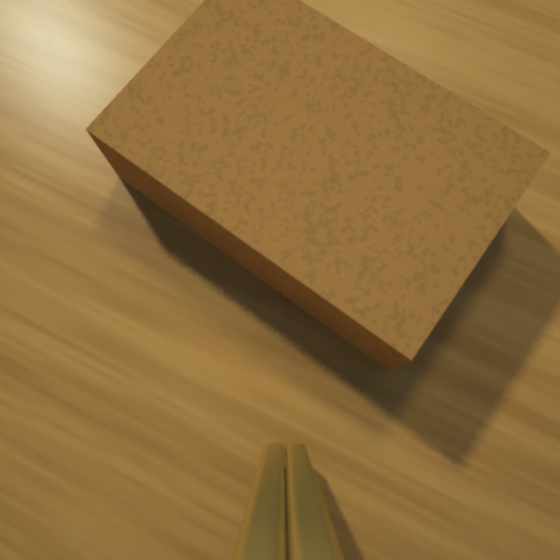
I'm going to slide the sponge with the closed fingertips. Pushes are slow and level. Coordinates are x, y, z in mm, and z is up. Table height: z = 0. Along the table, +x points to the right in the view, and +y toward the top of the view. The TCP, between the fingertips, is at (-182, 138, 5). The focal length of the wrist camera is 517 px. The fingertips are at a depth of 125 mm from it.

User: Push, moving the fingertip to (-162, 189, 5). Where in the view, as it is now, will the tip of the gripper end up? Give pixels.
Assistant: (360, 248)

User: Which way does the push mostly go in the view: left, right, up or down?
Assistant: up

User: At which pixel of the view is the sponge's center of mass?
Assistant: (313, 166)

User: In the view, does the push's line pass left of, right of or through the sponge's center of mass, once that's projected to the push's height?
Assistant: Right of it

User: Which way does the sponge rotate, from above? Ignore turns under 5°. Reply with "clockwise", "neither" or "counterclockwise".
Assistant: counterclockwise
